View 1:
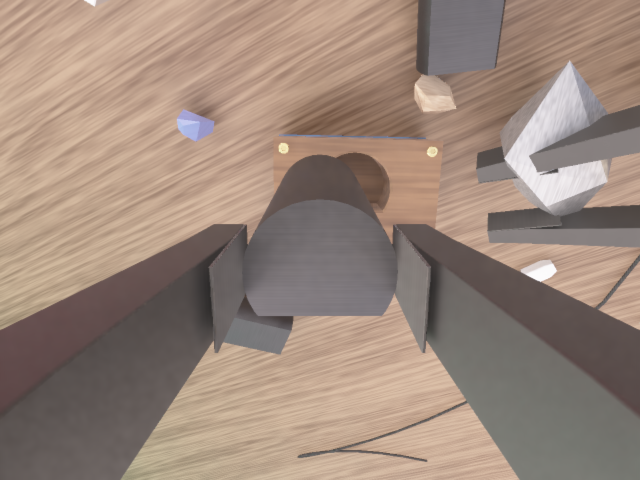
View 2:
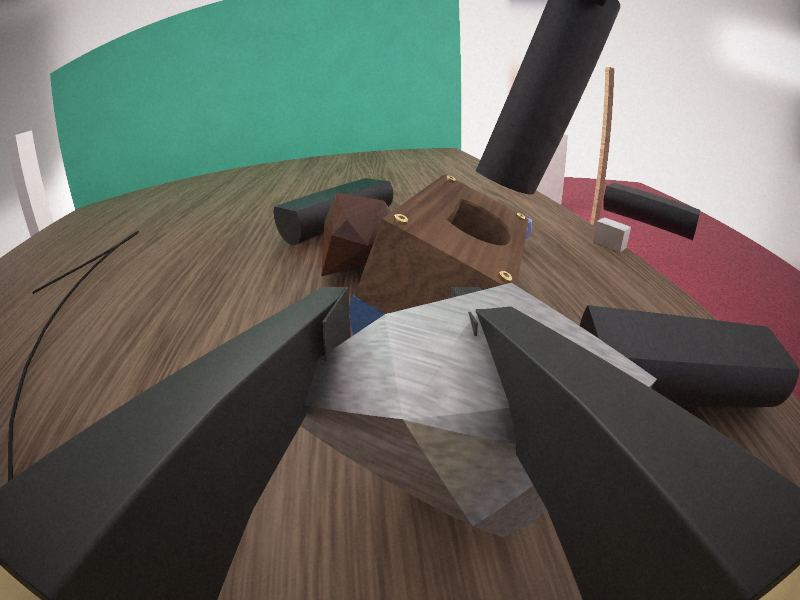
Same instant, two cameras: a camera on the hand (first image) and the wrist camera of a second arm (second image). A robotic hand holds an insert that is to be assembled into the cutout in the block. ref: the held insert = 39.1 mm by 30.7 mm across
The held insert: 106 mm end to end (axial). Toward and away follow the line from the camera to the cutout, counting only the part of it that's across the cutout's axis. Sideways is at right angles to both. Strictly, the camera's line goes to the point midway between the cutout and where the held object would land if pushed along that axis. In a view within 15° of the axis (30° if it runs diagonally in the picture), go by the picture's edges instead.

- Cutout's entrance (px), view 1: [354, 189]
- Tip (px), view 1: [319, 195]
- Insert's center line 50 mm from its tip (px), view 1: [319, 220]
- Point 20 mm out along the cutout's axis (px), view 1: [357, 195]
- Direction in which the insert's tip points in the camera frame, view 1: [0.00, -0.29, 0.96]
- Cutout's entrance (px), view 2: [475, 219]
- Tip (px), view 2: [500, 174]
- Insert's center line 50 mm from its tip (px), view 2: [540, 86]
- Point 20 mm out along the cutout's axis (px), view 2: [494, 184]
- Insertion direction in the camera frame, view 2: [-0.33, 0.71, 0.62]
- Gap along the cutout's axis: 21.2 mm
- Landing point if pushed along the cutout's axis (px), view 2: [482, 209]
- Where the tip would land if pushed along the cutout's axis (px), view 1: [319, 188]
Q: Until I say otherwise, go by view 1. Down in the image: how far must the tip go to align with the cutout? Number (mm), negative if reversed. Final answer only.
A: +0.5
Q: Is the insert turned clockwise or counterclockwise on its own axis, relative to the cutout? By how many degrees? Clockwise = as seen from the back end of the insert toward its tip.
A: Counterclockwise, 1°
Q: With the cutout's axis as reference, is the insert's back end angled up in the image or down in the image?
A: Down
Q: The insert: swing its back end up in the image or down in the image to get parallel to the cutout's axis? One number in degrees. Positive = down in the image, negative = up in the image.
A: -2
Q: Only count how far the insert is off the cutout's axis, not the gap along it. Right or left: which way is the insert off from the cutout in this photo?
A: It's off to the left.
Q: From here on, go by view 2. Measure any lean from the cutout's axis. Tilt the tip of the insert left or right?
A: Left
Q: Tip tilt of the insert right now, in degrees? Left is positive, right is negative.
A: -2°
